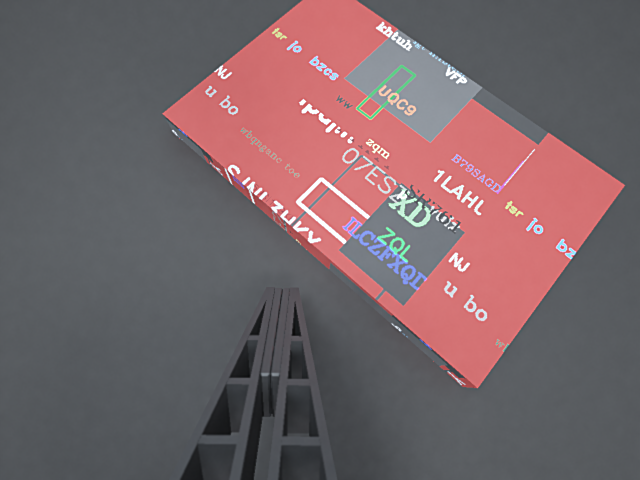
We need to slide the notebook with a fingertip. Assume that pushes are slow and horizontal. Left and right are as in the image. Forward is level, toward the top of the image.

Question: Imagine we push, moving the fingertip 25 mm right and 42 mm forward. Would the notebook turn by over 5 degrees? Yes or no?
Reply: No

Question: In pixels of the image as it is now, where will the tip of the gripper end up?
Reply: [354, 194]

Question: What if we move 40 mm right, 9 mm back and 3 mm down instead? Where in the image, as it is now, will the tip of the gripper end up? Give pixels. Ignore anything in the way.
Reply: [401, 333]
